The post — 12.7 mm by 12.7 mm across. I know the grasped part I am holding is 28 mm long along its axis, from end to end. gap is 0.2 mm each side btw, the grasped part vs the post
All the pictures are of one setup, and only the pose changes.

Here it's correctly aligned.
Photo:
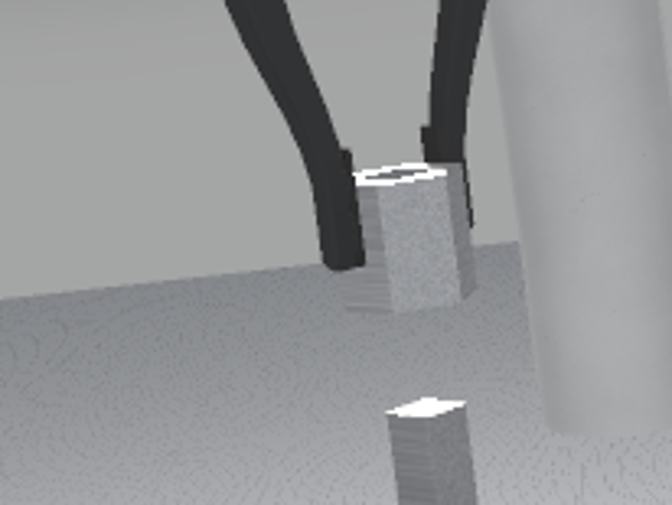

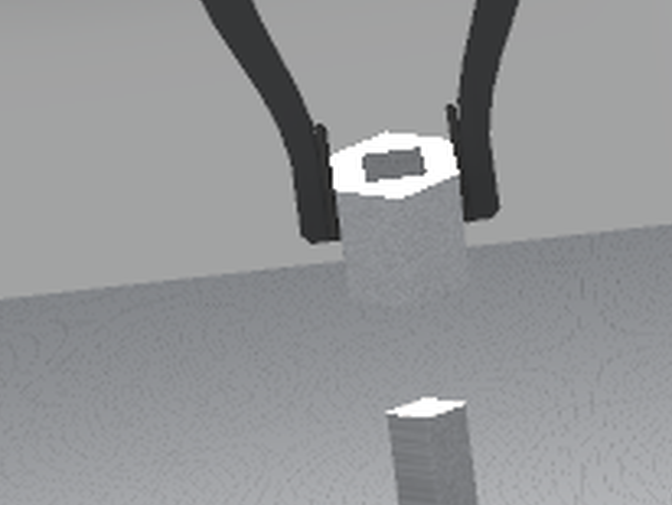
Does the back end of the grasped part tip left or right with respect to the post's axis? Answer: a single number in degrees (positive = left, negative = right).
-1
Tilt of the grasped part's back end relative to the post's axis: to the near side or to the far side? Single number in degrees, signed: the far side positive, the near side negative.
-21
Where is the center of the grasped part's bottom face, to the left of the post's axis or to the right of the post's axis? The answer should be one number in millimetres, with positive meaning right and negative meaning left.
-0.4
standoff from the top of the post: 28.7 mm

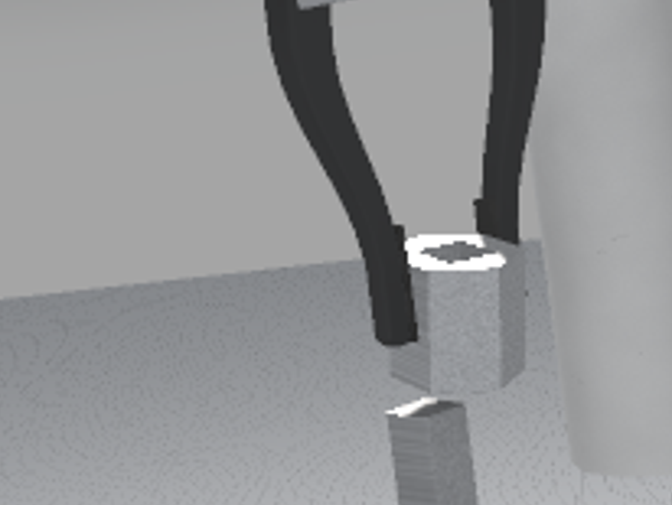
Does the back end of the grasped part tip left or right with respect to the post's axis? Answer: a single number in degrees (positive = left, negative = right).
-6
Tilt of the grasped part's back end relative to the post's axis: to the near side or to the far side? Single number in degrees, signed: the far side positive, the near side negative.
-7
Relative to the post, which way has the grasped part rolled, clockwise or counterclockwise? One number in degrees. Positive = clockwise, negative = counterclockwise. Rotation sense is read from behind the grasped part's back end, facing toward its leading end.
10
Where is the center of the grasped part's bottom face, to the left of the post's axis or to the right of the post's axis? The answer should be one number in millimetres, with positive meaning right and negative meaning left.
7.9
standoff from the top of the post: 5.7 mm

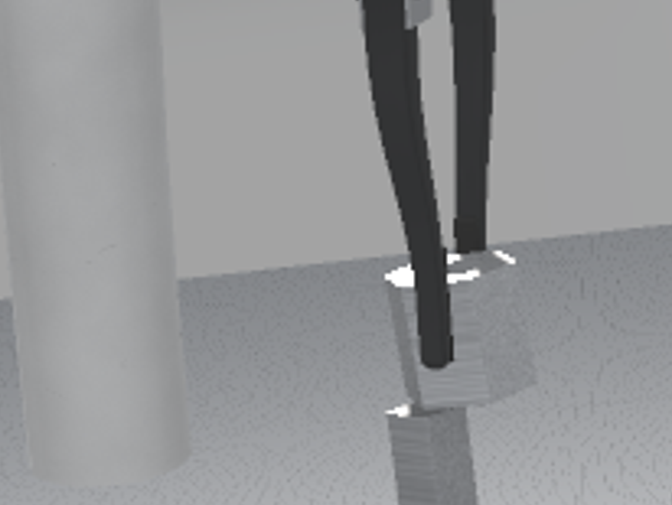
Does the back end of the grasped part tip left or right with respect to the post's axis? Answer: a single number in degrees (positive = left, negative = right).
3
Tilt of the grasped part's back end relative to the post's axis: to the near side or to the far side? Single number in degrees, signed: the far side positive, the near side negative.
-2
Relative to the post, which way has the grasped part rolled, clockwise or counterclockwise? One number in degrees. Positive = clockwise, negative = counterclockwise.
-29
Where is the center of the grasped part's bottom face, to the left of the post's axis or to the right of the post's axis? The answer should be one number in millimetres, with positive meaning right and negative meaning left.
10.4
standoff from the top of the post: 1.4 mm
